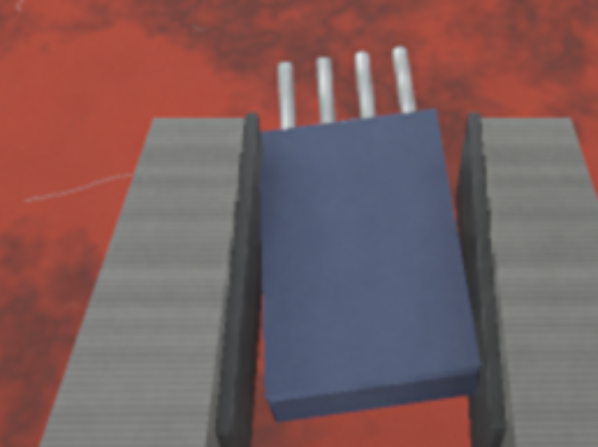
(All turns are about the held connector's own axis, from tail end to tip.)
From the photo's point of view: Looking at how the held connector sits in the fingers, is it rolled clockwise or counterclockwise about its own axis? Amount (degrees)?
5° counterclockwise
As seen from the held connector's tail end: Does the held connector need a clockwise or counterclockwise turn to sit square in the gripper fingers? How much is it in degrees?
5° clockwise
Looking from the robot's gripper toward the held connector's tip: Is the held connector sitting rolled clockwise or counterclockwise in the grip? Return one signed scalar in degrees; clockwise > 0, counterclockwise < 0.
-5
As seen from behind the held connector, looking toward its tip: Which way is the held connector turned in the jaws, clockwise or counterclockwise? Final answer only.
Counterclockwise
